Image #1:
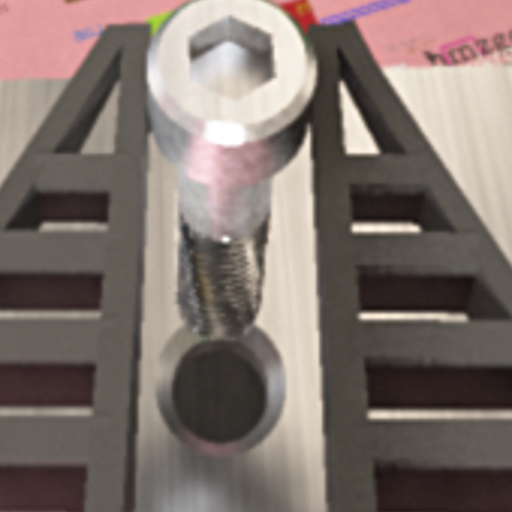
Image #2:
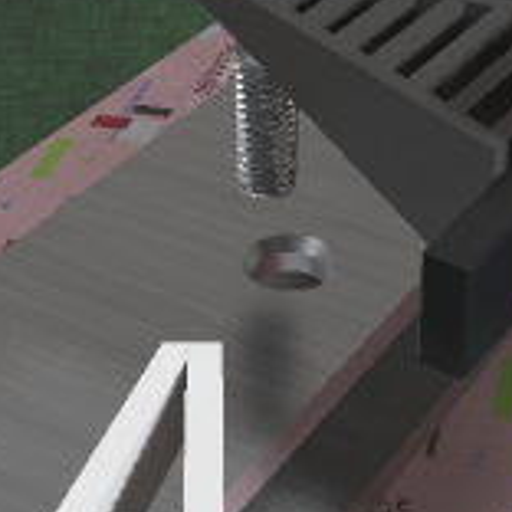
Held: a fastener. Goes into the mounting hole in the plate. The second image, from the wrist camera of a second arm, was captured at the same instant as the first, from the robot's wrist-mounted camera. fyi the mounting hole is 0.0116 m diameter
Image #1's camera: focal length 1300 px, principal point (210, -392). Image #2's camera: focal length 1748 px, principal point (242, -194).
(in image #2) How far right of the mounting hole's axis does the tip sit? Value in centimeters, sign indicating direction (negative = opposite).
-0.4

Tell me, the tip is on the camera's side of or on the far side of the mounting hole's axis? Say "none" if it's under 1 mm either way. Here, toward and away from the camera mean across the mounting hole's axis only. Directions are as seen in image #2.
far side

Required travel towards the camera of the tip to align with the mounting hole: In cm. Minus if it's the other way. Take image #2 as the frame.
+0.2

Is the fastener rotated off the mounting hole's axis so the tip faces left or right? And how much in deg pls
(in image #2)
0 degrees
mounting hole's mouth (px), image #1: (220, 382)
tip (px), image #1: (218, 297)
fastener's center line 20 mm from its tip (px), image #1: (223, 209)
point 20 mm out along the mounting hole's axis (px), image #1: (226, 305)
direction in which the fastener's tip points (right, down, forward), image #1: [-0.02, 0.78, 0.62]
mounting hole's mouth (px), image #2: (290, 262)
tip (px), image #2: (267, 184)
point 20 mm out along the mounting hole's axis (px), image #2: (290, 149)
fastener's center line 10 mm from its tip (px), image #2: (267, 127)
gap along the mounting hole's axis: 1.3 cm
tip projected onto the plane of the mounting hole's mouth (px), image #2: (267, 255)
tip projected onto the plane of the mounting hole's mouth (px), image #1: (215, 346)

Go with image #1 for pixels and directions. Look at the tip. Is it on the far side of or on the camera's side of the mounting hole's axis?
far side
